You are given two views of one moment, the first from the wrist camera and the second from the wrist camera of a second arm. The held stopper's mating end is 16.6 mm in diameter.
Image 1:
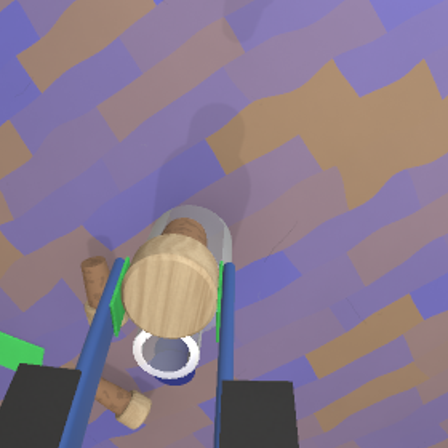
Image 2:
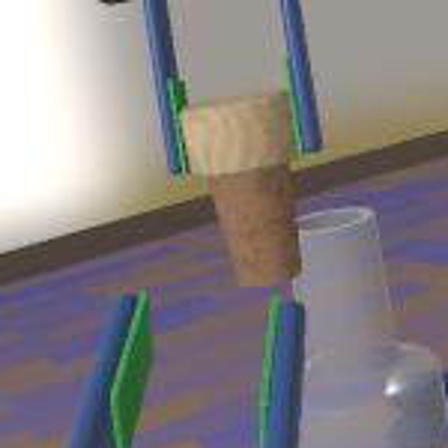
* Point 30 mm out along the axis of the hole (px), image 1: (153,411)
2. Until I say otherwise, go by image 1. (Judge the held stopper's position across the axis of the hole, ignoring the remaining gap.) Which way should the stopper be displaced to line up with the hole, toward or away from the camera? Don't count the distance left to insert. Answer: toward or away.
away
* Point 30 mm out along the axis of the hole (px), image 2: (305,102)
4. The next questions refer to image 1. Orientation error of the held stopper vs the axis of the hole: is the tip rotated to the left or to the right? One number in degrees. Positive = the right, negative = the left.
0
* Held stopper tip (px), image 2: (270,276)
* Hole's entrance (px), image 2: (327,220)
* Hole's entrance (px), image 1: (165,353)
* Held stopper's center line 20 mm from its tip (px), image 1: (176,267)
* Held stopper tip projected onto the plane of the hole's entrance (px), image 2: (270,276)
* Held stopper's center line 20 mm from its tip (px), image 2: (251,183)
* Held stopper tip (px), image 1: (184,238)
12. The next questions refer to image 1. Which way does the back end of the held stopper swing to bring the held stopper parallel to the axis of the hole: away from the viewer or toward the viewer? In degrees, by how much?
0°
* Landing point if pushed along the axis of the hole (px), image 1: (184,238)
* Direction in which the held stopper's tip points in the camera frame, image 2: [0.18, 0.96, 0.23]
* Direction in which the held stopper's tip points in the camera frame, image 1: [0.00, -0.36, 0.93]
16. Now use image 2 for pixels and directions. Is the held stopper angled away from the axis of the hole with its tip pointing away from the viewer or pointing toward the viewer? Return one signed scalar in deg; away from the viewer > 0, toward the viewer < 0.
0
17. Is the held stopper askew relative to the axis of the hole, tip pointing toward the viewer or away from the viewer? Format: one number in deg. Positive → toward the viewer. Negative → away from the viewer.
0
